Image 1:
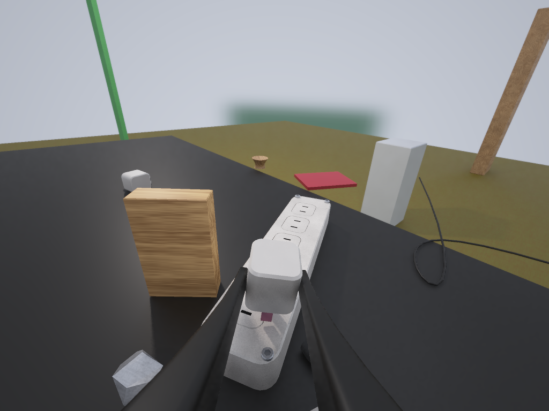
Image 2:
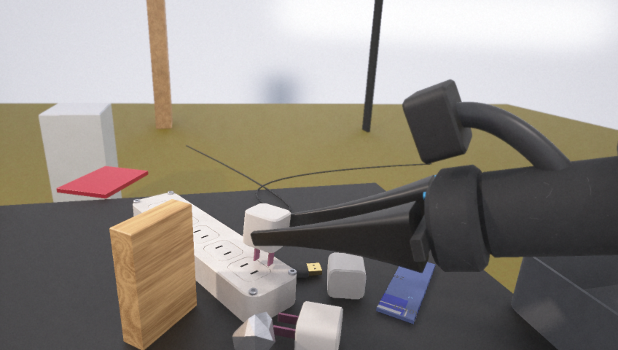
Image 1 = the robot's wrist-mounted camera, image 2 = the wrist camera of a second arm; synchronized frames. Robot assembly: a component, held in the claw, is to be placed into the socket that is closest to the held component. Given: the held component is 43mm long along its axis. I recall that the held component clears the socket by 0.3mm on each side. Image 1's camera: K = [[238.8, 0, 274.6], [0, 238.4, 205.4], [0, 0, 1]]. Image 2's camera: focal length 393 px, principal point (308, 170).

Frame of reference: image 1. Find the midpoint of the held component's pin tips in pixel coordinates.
(266, 311)
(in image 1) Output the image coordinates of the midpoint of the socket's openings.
(250, 304)
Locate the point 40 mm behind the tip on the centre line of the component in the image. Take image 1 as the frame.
(275, 259)
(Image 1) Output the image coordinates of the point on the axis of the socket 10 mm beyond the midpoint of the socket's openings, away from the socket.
(250, 292)
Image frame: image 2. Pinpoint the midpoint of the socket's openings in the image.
(249, 268)
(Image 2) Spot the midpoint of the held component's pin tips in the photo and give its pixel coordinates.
(263, 262)
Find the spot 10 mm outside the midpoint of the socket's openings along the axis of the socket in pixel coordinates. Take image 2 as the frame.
(249, 257)
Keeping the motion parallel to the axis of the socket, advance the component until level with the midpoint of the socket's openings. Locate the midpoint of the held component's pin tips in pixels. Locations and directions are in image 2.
(263, 264)
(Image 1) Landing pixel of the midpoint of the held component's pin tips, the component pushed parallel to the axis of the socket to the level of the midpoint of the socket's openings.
(266, 313)
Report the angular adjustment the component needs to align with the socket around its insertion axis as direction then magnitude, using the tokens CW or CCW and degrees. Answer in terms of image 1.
CW 19
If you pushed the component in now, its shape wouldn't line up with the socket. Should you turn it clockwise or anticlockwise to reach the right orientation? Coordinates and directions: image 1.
Turn it clockwise.
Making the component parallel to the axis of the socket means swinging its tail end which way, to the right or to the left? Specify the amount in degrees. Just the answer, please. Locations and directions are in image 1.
Left, 5°
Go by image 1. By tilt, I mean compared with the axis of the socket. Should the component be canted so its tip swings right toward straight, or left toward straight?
Right
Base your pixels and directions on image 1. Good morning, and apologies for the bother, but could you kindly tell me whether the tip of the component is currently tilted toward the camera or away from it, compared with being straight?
Away
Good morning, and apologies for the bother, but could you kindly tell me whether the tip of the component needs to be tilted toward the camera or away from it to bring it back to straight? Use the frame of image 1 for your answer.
Toward
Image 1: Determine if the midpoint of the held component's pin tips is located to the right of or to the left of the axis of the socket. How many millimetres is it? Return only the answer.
Right, 9.7 mm
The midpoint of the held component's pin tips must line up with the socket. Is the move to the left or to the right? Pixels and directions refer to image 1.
Left
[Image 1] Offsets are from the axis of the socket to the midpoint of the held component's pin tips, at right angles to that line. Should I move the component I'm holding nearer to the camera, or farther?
I should move it farther.
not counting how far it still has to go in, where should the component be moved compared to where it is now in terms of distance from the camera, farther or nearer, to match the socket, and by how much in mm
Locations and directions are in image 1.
farther, 6.7 mm
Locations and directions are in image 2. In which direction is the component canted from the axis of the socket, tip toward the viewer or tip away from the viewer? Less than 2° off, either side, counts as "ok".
Toward
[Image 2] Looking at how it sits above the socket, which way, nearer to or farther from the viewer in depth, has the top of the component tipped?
Away from the viewer
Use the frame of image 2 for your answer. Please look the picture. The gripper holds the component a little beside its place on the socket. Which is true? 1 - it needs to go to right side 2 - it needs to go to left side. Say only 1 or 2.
2
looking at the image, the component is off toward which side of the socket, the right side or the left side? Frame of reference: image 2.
the right side
